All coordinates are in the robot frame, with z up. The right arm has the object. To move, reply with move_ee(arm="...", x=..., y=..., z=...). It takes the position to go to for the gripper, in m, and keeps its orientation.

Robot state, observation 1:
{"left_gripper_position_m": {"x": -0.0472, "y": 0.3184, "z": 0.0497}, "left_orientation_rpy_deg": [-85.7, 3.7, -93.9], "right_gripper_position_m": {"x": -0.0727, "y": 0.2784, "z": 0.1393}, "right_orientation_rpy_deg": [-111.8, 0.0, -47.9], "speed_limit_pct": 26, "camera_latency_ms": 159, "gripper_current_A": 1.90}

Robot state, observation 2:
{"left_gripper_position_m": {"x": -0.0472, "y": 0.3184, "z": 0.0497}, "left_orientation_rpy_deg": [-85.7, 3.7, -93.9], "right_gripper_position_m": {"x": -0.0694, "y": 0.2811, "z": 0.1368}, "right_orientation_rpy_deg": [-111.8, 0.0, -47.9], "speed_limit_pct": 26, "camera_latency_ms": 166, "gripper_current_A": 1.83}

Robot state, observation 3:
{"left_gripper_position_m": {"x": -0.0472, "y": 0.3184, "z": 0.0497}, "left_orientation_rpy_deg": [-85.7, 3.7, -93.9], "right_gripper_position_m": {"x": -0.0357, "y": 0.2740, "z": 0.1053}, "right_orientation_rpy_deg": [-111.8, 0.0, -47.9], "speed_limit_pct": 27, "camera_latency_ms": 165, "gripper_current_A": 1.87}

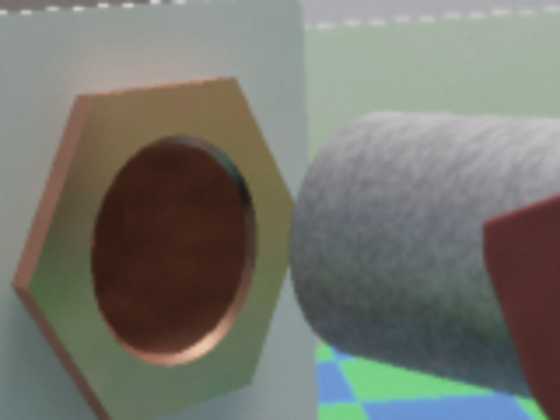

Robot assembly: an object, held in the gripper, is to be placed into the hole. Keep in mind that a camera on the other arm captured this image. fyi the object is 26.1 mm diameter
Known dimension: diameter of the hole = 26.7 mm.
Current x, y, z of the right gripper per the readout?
{"x": -0.0357, "y": 0.2740, "z": 0.1053}
